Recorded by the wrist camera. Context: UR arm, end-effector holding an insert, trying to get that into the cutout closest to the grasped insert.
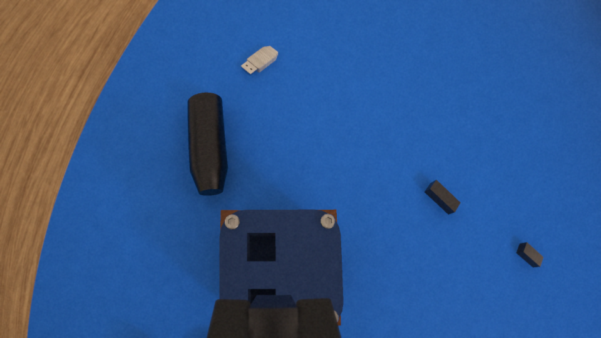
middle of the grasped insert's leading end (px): (274, 311)
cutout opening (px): (262, 302)
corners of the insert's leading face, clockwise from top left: (256, 295), (290, 294), (291, 327), (257, 327)
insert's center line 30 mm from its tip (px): (273, 330)
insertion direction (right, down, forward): [-0.08, 0.31, 0.95]
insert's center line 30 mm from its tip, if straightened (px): (273, 330)
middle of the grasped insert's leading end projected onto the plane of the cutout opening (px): (274, 302)

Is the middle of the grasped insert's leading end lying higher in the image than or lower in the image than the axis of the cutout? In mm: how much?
higher, 0.2 mm

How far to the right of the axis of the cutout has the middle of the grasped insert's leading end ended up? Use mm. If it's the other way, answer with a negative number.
5.1
